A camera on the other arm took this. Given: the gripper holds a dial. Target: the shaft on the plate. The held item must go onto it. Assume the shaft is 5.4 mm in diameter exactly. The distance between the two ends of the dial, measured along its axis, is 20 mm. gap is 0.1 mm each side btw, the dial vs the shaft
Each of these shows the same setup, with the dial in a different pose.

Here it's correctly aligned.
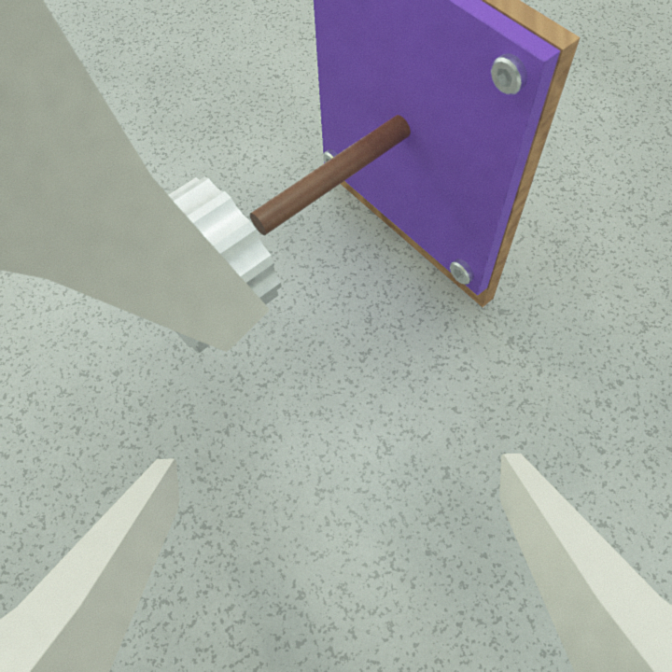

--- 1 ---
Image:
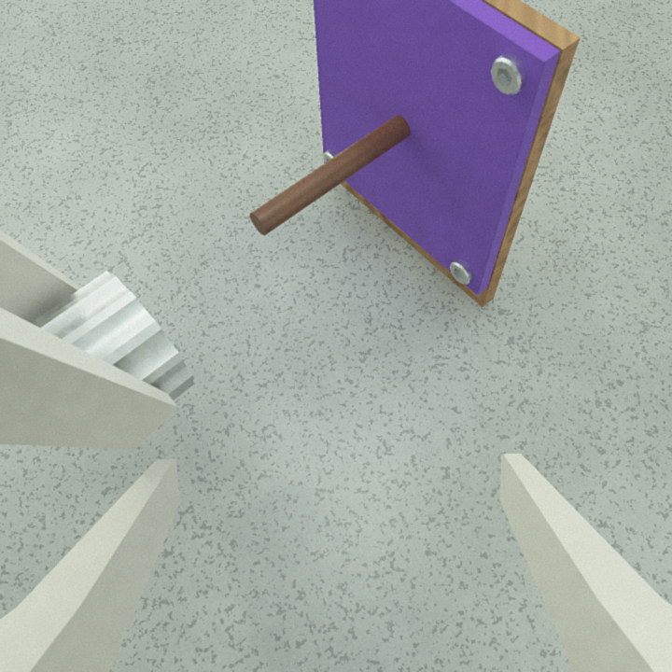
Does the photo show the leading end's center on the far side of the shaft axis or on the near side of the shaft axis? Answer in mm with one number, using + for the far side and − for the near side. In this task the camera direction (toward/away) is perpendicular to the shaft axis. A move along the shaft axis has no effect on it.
7

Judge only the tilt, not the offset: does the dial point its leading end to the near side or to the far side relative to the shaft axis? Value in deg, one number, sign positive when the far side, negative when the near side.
1

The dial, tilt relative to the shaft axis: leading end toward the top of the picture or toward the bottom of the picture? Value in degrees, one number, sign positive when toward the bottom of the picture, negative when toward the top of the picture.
-1
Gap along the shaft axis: 29 mm

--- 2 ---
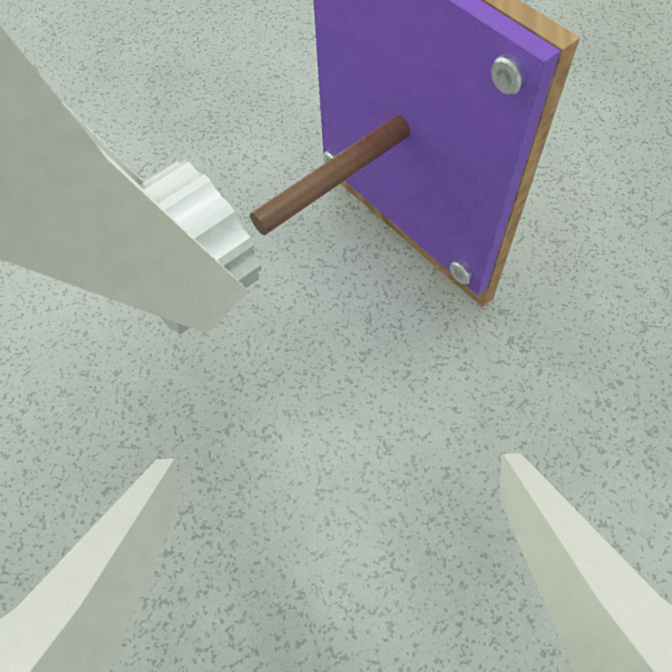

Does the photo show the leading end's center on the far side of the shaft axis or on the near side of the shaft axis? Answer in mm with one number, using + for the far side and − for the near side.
3

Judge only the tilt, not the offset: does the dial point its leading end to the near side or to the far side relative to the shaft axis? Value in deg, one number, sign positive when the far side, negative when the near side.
0

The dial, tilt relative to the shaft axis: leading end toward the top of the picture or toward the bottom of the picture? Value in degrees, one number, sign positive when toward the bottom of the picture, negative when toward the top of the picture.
0
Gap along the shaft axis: 6 mm

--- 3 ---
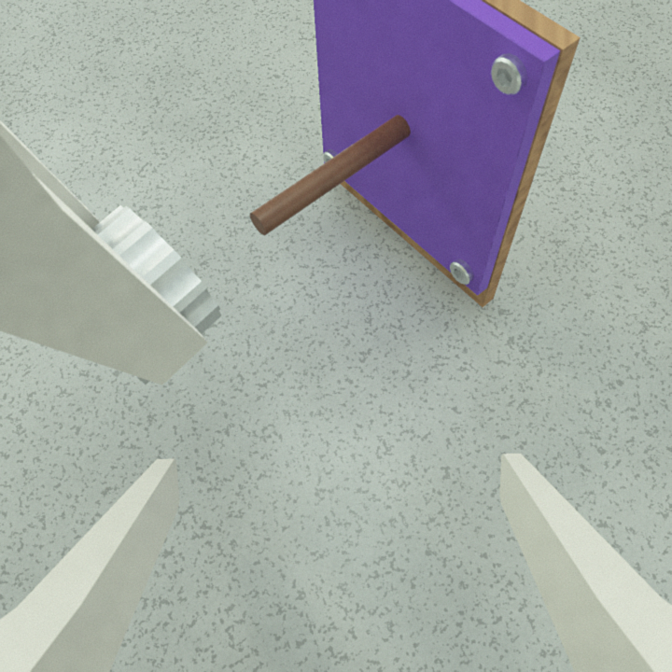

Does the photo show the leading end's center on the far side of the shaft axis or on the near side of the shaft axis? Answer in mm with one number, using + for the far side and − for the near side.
1

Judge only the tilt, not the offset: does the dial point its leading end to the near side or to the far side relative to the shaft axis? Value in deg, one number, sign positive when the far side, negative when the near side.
-2

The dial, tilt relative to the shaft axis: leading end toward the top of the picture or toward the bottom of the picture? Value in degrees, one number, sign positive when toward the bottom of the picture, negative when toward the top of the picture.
-7
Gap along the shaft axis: 19 mm

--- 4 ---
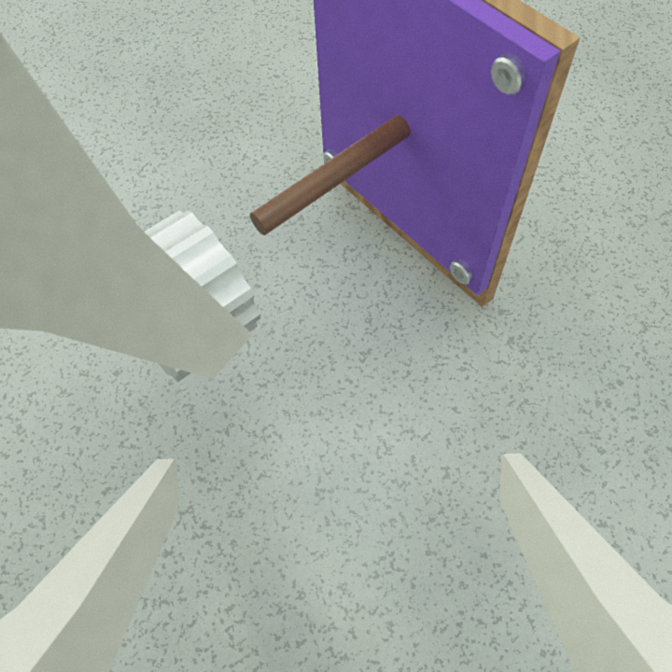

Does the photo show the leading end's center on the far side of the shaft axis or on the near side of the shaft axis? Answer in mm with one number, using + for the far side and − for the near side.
5

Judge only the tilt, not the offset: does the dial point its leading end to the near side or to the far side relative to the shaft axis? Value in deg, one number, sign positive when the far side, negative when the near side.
2

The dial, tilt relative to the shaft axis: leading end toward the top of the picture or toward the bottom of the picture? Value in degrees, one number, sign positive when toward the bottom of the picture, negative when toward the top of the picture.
2
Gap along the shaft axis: 11 mm

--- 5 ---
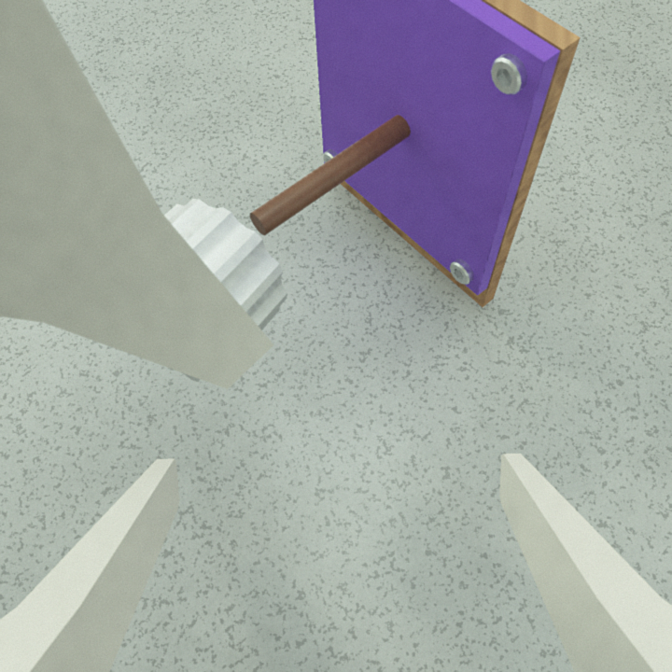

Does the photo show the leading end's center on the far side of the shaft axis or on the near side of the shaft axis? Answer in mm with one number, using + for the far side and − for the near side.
-3

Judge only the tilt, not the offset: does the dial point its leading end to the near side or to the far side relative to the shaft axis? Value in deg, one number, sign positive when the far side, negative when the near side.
17

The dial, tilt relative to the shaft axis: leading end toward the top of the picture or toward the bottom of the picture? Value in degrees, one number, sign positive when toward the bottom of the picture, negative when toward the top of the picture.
-9
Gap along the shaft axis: 10 mm

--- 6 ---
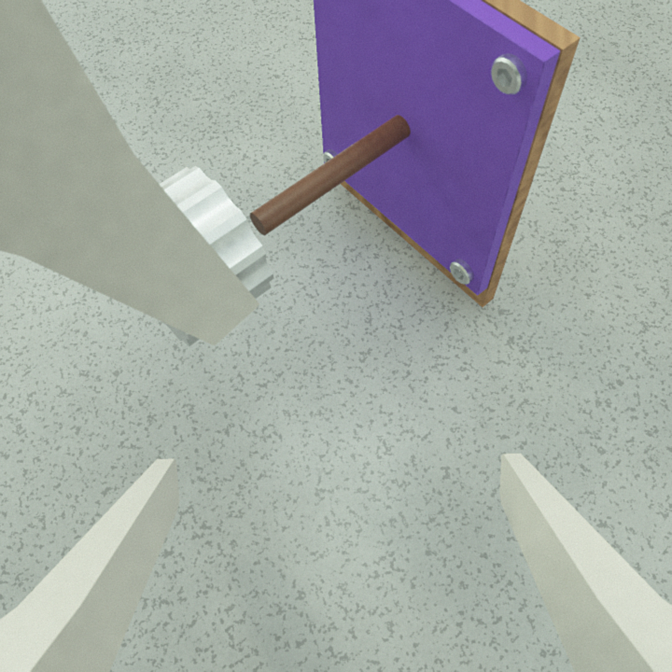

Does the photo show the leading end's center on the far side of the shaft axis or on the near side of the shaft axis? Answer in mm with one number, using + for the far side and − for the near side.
-2

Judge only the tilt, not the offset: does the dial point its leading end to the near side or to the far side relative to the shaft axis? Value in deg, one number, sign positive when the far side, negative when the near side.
0

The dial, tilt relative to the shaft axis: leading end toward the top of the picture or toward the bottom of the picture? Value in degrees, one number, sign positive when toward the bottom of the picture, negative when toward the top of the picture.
0
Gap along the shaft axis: 6 mm

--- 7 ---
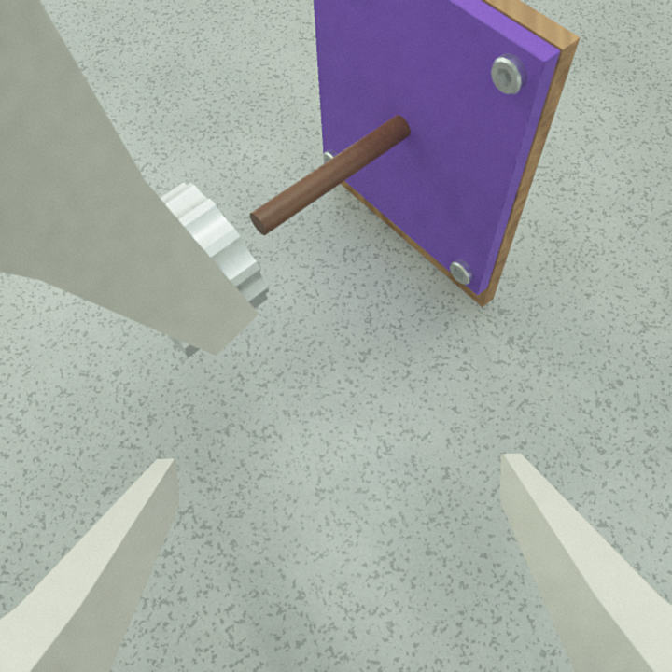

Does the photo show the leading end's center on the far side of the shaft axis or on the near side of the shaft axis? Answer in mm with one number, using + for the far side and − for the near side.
1

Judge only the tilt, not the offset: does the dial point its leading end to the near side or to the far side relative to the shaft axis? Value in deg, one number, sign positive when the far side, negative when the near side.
-3

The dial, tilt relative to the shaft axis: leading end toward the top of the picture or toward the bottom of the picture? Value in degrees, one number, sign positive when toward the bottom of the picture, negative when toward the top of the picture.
-1
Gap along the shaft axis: 7 mm
